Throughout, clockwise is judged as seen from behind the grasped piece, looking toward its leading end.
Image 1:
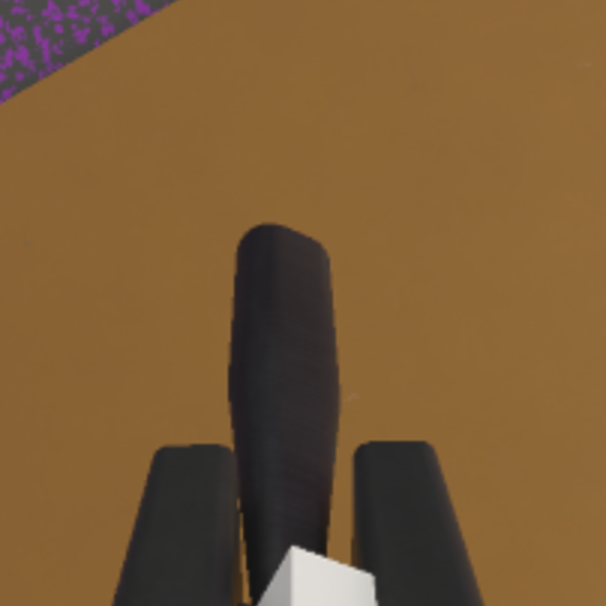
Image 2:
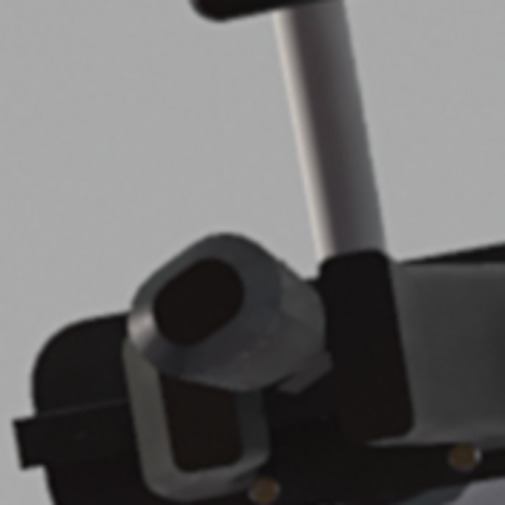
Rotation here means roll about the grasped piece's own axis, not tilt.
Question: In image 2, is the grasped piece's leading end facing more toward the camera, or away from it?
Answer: toward

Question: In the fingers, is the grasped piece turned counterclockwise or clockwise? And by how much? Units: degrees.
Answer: clockwise, 26 degrees
